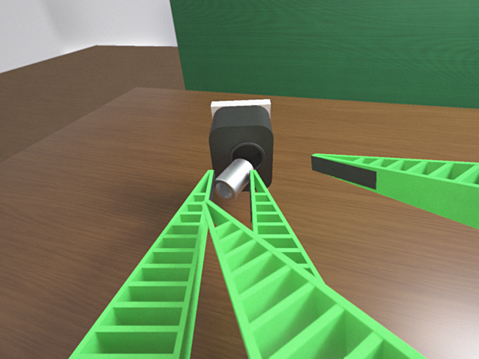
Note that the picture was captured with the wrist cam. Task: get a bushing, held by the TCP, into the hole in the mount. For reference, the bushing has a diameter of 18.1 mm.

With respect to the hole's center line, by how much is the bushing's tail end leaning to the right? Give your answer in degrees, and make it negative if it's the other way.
-29
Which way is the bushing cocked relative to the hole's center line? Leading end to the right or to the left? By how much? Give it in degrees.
Right, 29°
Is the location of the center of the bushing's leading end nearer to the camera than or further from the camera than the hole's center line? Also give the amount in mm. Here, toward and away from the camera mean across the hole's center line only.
Further, 5 mm
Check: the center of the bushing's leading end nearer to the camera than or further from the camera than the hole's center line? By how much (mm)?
Further, 5 mm
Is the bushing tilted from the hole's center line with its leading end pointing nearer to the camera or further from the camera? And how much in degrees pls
Nearer, 1°
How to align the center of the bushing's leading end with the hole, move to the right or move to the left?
Right
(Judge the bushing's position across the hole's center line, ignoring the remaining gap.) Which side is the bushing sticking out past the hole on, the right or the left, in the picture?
left
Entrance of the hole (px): [247, 158]
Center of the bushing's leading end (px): [243, 169]
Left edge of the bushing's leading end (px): [232, 166]
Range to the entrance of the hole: 18.7 cm
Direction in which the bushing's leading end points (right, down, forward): [0.49, -0.55, 0.68]
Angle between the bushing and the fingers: 30°
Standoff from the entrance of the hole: 6 mm
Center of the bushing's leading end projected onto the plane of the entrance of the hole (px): [243, 164]
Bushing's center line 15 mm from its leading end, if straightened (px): [243, 182]
